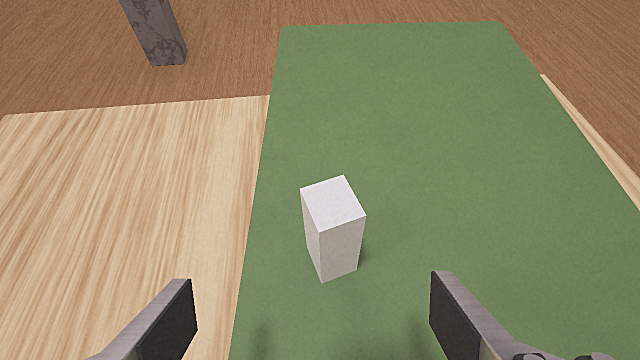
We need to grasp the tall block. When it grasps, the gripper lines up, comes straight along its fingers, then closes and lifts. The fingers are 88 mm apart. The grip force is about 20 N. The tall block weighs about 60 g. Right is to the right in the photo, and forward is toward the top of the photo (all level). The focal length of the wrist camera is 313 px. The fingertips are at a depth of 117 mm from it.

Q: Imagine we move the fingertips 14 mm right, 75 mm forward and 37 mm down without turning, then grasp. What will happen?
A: It's held firmly, and lifts cleanly.

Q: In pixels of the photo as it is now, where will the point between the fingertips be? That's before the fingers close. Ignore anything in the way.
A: (339, 193)

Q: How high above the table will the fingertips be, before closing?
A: 68 mm

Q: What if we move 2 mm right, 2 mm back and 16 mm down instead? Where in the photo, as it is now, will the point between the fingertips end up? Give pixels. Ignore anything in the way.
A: (319, 317)

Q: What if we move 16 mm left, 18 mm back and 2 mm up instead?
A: (263, 354)

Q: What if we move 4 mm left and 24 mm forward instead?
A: (304, 243)

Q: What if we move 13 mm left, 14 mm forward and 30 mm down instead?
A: (287, 291)
